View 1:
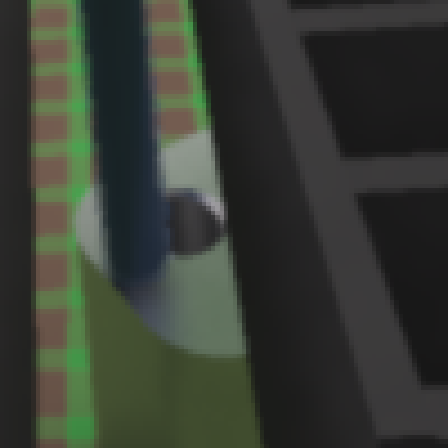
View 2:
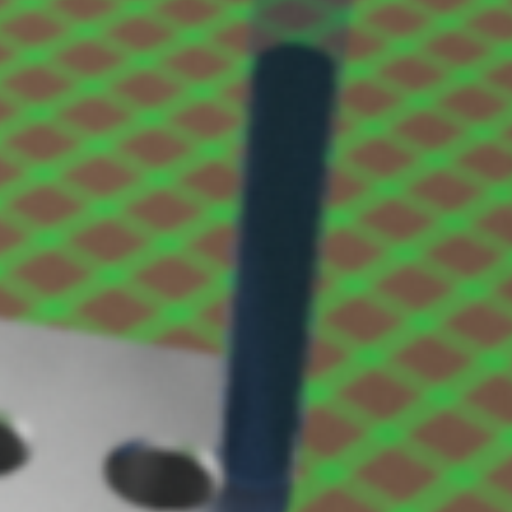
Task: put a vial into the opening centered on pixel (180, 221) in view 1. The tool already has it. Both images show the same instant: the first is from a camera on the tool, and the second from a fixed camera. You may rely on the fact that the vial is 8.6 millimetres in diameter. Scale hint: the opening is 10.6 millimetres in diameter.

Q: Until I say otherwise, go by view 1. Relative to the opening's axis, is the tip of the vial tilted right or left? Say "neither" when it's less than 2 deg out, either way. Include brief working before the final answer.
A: Tip at [137, 265]
30 mm back along its center line: [116, 50]
If it were straight, that would be at [122, 66]
The difference has a component of 5.3 px left
At about 8.59 px/mm, that's 5.3 / 8.59 = 0.6 mm
Its back end leans asin(0.6 / 30) = 1° that way, so its tip points right
So: neither

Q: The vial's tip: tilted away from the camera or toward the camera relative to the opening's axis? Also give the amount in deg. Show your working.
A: If it were straight, the vial would be seen about 45° from end-on
It's seen about 52° from end-on
Its back end leans 52 - 45 = 7° away from the camera, so its tip points toward the camera
So: Toward, 7 deg

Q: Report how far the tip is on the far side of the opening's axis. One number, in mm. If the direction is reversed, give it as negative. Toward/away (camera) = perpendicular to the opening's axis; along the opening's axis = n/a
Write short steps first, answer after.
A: View 1: tip at [137, 265], opening at [180, 221]
View 2: tip at [256, 464], opening at [162, 474]
Let g be the gap along the axis, d the offset away from view 1's camera, and s the offset to the right in view 1
s ≈ -5.8 mm
In view 1 it looks -5.0 mm out along the axis: 0.73 g + 0.68 d + 0.01 s = -5.0
In view 2 it looks 2.2 mm out along the axis: 0.79 g - 0.49 d + 0.37 s = 2.2
Solving: g = 0.6 mm, d = -7.9 mm
So: -7.9
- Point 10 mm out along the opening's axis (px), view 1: [176, 160]
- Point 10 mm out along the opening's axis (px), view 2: [173, 394]
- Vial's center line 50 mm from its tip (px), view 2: [296, 47]
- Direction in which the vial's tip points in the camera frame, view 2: [-0.01, 0.67, 0.74]
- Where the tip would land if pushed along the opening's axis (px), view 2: [255, 468]
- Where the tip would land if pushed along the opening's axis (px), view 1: [137, 268]

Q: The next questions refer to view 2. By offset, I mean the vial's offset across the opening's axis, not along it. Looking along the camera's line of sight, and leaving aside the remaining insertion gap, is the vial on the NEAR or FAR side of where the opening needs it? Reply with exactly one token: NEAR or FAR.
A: FAR

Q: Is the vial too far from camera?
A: Yes
